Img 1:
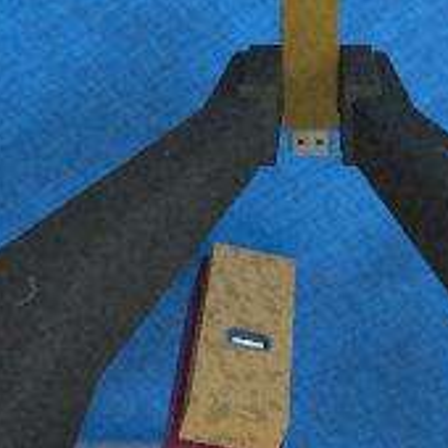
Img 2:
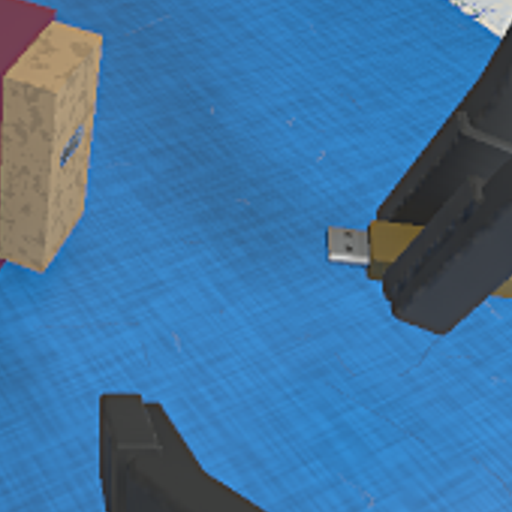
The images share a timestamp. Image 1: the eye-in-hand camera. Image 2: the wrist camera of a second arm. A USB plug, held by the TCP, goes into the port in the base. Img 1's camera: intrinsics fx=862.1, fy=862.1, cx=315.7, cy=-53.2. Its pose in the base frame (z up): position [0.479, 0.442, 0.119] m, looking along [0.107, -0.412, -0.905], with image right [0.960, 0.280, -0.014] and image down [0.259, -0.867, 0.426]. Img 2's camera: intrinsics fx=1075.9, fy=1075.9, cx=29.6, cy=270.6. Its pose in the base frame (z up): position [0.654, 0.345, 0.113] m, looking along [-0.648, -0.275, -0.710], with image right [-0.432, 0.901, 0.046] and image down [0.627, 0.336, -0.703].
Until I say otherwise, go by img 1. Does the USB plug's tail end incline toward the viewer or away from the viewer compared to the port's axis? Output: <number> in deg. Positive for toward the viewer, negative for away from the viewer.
5
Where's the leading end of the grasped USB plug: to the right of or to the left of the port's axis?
left
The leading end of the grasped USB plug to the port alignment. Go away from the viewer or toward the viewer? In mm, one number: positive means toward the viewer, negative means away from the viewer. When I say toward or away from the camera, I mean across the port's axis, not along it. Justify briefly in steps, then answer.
Img 1: tip at [310, 151], port at [248, 339]
Img 2: tip at [327, 244], port at [71, 145]
Let g be the gap along the axis, d the offset away from img 1's camera, and s the offset to the right in img 1
s ≈ -1.3 mm
In img 1 it looks 34.8 mm out along the axis: 0.66 g + 0.75 d = 34.8
In img 2 it looks 48.0 mm out along the axis: 0.96 g + 0.13 d - 0.24 s = 48.0
Solving: g = 49.3 mm, d = 3.0 mm
=> 3.0
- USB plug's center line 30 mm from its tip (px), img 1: [309, 18]
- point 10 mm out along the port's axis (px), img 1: [260, 307]
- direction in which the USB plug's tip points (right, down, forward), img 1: [0.00, 0.90, 0.44]
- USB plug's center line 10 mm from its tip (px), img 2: [385, 251]
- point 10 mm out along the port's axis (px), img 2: [121, 162]
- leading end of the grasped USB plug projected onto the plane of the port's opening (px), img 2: [71, 157]
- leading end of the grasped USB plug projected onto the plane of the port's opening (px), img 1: [247, 326]
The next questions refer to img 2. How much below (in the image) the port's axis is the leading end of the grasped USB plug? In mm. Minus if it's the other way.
2.2
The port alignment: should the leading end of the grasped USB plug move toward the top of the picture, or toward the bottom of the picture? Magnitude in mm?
up, 2.2 mm
